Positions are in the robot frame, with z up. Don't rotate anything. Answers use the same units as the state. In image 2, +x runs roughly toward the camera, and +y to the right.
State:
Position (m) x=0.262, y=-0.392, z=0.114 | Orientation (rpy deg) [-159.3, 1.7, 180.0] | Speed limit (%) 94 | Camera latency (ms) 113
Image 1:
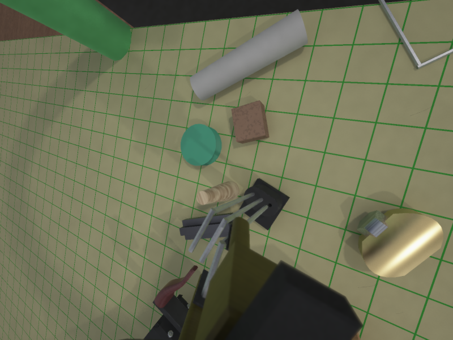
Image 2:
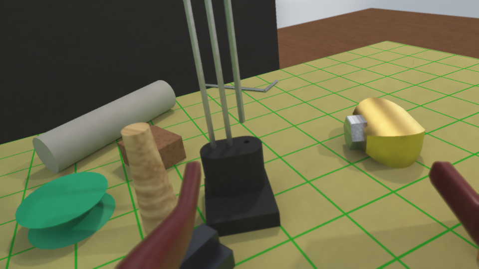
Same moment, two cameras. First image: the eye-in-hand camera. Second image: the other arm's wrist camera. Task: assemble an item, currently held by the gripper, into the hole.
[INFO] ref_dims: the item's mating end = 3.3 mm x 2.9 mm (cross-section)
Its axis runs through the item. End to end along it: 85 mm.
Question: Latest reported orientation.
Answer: [-159.3, 1.7, 180.0]
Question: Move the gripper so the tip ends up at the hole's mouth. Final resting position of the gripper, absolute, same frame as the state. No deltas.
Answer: x=0.263, y=-0.391, z=0.102
